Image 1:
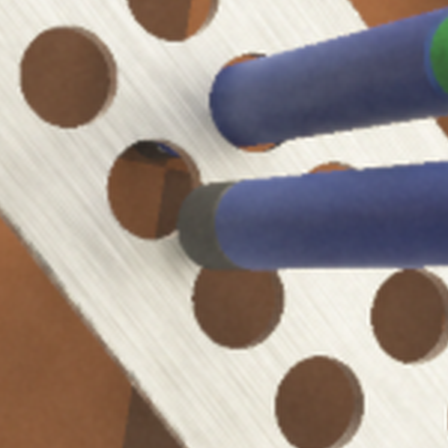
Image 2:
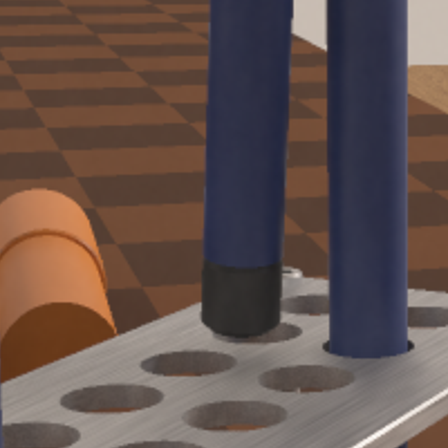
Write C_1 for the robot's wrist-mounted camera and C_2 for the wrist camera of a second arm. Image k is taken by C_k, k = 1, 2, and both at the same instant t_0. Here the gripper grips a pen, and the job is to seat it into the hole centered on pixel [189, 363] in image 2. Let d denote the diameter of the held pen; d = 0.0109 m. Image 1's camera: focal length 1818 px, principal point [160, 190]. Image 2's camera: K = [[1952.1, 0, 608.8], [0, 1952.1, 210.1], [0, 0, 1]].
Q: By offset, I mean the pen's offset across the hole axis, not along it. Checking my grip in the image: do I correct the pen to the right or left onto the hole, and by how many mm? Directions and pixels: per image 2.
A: Left, 7.0 mm

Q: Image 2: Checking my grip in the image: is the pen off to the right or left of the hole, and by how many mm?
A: Right, 7.0 mm

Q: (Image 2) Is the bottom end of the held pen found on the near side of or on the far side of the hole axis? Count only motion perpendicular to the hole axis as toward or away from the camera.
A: Far side

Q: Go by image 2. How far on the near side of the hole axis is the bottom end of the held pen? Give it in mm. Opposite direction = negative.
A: -7.6

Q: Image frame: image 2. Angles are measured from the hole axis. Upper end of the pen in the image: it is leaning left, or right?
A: right

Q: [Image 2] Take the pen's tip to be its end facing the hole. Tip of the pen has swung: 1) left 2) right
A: 1

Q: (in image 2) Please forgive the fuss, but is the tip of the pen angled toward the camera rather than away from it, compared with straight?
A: No

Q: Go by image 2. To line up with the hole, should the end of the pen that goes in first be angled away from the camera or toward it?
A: toward
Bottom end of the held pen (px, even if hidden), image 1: [211, 226]
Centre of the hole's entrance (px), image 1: [238, 299]
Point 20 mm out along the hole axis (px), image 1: [306, 301]
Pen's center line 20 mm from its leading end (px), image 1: [296, 221]
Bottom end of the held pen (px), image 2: [240, 326]
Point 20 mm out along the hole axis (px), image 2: [185, 218]
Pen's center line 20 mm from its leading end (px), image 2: [245, 188]
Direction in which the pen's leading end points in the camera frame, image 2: [-0.09, 0.95, 0.30]
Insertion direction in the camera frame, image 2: [-0.02, 0.98, 0.20]
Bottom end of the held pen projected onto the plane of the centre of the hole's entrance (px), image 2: [241, 346]
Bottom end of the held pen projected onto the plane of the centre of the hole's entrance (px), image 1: [202, 227]

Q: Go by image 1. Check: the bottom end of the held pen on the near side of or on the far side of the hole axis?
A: Near side

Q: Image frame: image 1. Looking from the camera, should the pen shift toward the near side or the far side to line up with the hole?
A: Far side
